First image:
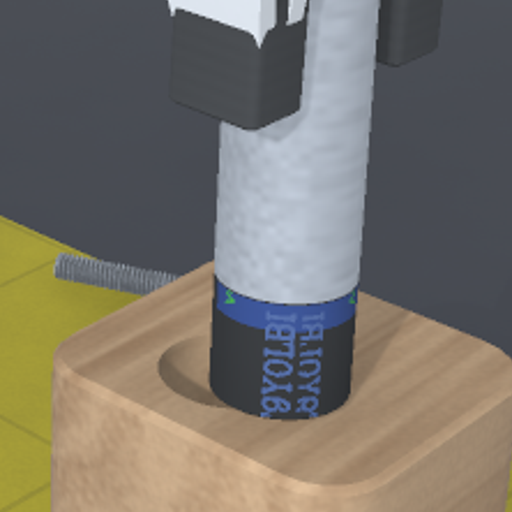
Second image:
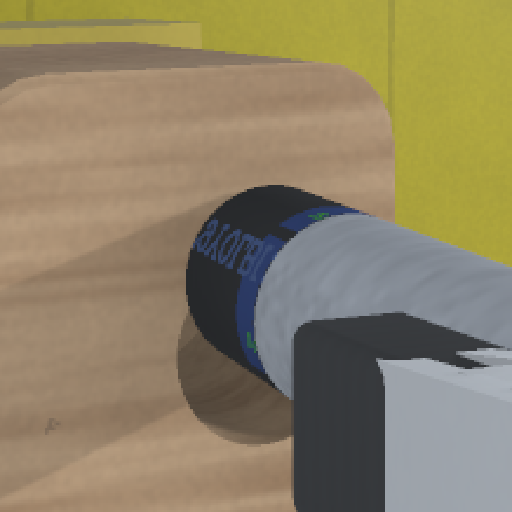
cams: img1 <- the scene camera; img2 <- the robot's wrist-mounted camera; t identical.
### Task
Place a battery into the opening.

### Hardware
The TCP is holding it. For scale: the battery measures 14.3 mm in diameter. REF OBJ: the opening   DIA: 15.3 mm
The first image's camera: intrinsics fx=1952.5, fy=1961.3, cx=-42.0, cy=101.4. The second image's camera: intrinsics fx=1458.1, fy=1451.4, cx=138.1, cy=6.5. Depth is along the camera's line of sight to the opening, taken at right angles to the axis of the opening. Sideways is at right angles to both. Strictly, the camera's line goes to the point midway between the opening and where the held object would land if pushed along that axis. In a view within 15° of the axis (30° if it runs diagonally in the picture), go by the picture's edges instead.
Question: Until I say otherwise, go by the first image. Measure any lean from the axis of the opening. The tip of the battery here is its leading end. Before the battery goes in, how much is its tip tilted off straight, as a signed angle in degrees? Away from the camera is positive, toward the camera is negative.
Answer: -3°
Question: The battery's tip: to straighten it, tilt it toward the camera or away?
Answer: Away, by 3°.
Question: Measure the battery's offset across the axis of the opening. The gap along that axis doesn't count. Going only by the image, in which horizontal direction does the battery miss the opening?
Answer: Rightward
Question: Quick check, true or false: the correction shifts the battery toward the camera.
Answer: False
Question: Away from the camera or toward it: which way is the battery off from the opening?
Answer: toward
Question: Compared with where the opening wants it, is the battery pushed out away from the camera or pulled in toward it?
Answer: Pulled in
